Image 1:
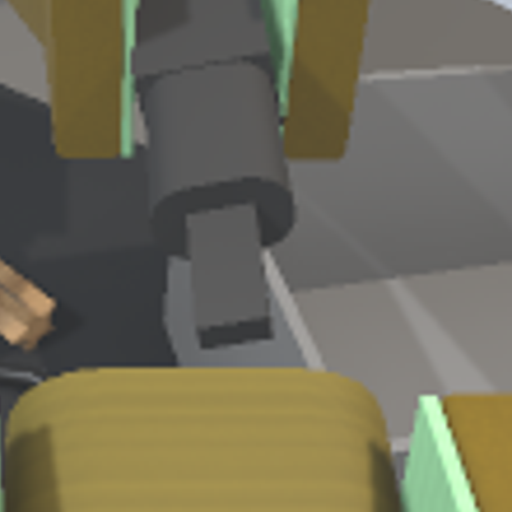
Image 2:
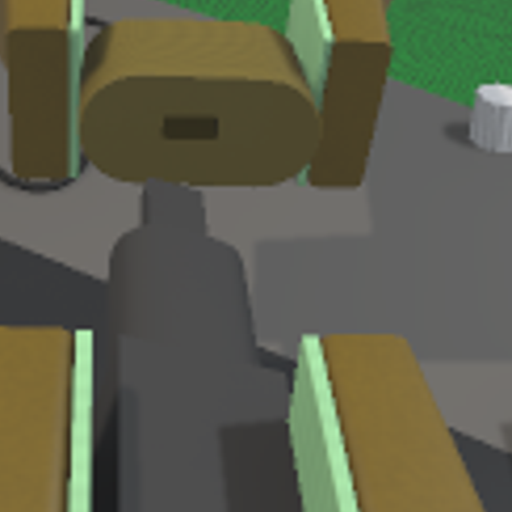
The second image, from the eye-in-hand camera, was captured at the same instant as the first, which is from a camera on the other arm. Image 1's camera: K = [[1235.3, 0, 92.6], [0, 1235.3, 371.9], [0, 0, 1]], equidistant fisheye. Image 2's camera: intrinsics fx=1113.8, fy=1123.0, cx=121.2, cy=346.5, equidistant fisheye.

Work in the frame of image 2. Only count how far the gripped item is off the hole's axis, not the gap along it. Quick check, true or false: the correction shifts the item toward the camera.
True

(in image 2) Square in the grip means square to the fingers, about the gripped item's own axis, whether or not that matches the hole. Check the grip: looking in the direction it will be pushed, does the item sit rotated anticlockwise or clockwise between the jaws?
It sits rotated clockwise between the jaws.

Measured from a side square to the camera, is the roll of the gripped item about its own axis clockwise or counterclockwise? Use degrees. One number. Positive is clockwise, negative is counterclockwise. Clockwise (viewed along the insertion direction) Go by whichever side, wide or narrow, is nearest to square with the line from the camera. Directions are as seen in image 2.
+21

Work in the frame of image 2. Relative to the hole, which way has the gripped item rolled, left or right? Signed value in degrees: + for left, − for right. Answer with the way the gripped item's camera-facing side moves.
-14

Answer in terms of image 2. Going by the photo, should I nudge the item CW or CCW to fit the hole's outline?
Nudge it 14° CCW.

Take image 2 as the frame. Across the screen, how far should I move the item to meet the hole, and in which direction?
3.0 mm to the right
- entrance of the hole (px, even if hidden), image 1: (213, 426)
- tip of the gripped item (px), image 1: (234, 333)
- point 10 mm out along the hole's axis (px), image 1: (205, 332)
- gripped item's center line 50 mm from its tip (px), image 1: (200, 20)
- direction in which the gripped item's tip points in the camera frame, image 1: [-0.01, 0.74, -0.68]
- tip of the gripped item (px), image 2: (171, 193)
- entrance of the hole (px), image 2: (190, 127)
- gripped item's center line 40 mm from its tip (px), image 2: (189, 448)
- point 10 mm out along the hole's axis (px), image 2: (195, 169)
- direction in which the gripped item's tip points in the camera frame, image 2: [0.00, -0.62, 0.79]
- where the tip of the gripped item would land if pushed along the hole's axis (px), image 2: (166, 143)
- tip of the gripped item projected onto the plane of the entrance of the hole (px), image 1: (246, 444)
